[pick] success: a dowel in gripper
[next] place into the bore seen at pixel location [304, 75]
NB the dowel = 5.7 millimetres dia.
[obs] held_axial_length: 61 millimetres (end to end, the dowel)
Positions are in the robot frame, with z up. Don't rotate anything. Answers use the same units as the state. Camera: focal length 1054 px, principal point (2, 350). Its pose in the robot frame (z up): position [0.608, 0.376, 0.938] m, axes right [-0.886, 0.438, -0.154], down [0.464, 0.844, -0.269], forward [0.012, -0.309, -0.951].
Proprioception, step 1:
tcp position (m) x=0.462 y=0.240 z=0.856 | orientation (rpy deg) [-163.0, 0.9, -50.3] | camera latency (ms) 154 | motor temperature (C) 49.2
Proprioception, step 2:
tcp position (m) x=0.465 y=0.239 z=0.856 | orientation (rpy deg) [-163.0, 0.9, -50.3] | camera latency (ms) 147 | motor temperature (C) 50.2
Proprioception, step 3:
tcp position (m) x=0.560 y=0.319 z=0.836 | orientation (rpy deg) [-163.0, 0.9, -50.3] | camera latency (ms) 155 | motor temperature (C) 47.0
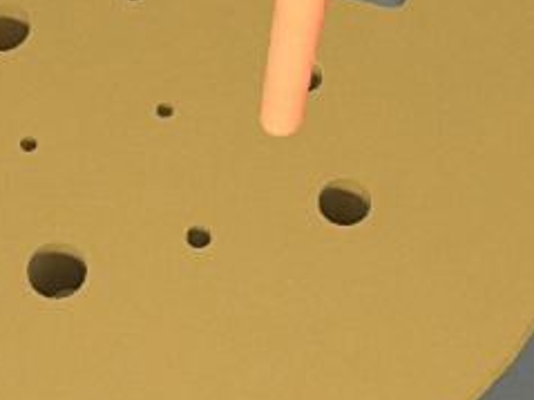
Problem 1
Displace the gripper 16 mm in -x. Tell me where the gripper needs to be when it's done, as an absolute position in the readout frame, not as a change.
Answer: x=0.544 y=0.319 z=0.836
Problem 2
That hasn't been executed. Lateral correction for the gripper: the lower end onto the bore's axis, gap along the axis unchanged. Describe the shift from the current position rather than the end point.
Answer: x=-0.019 y=-0.018 z=0.000
